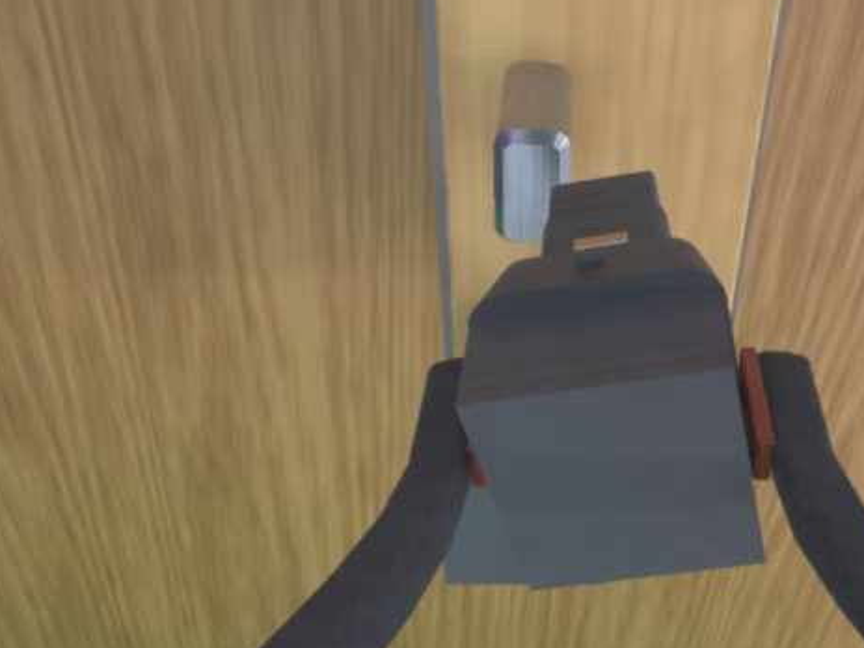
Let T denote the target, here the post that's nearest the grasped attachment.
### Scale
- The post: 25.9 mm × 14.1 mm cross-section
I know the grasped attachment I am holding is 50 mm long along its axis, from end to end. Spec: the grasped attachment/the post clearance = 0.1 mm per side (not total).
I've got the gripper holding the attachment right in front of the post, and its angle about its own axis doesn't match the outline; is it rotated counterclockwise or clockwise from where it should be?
It's rotated 14° counterclockwise from where it should be.
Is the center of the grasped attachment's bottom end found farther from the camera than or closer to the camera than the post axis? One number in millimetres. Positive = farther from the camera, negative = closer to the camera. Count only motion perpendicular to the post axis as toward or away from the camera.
+4.8
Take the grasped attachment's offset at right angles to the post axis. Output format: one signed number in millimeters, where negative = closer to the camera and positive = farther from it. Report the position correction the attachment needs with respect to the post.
-4.8
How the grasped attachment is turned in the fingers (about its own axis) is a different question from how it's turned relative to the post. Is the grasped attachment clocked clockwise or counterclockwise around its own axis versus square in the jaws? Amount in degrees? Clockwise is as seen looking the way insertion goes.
counterclockwise, 10 degrees
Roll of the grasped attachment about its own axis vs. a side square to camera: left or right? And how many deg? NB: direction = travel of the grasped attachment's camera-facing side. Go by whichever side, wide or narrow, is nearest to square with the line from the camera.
left, 10 degrees
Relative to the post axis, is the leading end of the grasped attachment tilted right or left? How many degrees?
right, 1 degree
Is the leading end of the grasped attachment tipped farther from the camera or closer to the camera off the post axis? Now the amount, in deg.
closer, 1 degree
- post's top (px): (531,194)
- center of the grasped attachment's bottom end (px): (616,243)
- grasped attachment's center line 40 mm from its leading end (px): (621,427)
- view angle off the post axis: 36 degrees
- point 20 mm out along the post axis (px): (525,266)
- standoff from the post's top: 8.1 mm
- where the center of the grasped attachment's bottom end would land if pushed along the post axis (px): (615,216)
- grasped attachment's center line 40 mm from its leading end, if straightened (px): (627,425)
